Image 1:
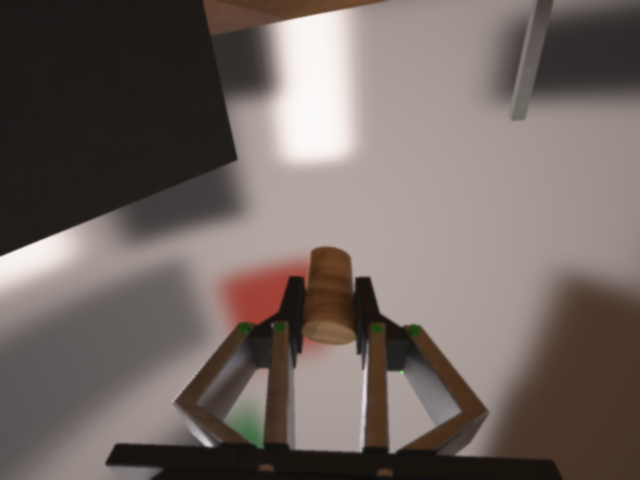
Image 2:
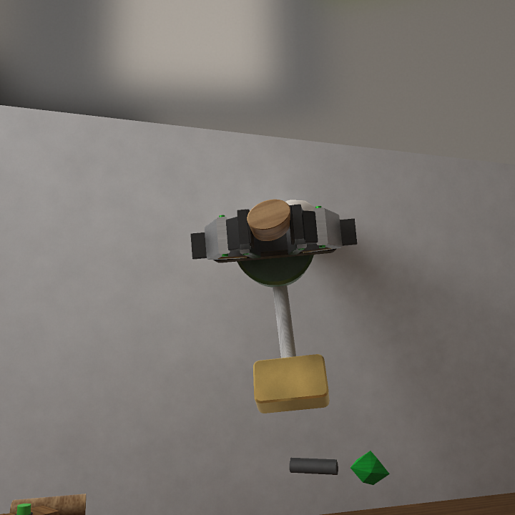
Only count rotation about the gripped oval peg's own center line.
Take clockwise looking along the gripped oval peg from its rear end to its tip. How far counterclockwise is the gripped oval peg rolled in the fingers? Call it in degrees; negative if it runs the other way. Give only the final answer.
-14
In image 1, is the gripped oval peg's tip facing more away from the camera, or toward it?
away
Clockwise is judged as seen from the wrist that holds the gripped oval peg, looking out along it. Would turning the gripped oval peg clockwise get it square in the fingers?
no
